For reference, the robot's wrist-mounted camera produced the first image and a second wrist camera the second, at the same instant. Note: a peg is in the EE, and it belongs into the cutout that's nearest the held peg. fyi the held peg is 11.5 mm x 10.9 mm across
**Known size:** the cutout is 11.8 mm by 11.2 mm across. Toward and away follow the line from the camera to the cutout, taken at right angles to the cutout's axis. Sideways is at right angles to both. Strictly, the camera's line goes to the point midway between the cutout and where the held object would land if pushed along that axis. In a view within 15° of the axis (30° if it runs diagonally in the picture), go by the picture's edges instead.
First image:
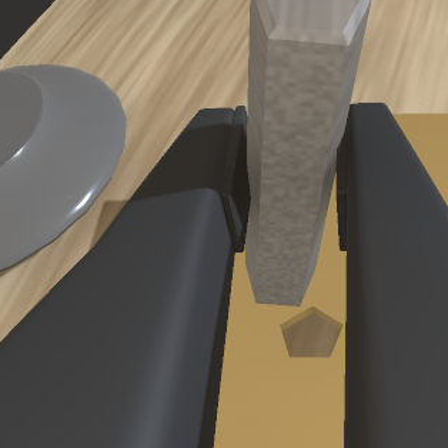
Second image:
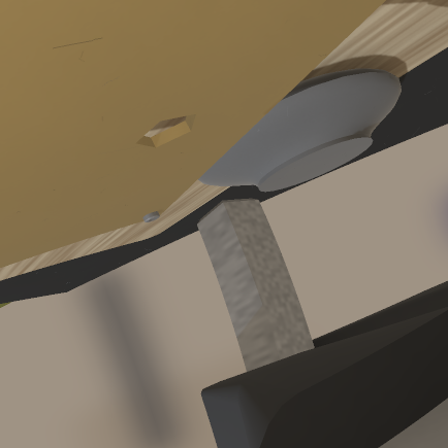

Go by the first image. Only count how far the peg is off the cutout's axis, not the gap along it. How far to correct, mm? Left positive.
-3.9 mm
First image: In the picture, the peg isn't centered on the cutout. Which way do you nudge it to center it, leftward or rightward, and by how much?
Rightward, 3.9 mm
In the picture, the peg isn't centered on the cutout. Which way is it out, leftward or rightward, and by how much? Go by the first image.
Leftward, 3.9 mm
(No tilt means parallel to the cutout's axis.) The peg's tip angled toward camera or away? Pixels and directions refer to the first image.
away
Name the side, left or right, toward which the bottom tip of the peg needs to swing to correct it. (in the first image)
right
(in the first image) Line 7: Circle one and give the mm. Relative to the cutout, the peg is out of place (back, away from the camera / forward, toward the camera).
Back, away from the camera, 1.0 mm
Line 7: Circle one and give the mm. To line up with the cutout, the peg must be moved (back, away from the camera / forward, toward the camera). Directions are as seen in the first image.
Forward, toward the camera, 1.0 mm
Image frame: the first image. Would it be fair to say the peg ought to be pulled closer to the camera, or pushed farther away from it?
pulled
